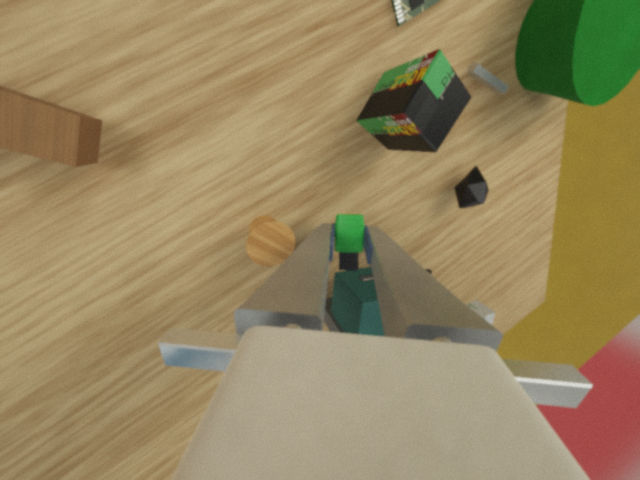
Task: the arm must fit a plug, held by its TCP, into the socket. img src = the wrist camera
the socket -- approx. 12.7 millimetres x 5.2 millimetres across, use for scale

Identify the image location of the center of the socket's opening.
(368, 277)
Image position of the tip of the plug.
(348, 269)
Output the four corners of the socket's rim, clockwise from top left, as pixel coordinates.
(358, 276), (374, 274), (378, 277), (362, 280)
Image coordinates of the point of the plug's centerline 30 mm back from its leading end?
(349, 222)
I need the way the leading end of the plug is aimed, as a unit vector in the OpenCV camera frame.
[0.00, 0.98, 0.21]
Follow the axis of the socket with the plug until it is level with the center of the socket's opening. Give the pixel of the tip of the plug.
(346, 284)
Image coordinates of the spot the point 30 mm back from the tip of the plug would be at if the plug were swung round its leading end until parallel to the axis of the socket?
(353, 224)
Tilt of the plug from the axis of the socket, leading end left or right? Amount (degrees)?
right, 5°
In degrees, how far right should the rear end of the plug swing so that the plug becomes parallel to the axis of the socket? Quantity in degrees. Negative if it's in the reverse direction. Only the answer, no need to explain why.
5
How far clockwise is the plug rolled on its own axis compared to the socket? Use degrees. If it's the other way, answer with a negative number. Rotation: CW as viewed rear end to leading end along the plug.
26
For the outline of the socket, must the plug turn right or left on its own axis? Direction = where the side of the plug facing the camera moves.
right
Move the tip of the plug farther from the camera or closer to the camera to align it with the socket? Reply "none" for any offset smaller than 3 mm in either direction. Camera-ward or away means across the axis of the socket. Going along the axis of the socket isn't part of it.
farther
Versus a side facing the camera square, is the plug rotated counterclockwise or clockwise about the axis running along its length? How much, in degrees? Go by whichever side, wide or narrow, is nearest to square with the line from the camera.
counterclockwise, 3°
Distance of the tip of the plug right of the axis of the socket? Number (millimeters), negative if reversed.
-14
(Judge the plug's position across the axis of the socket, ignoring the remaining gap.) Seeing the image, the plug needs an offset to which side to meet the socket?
The right
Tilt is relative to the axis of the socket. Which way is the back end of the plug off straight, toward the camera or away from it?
Away from the camera, by 9°.
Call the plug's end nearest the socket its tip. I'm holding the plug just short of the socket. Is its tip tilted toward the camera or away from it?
Toward the camera.
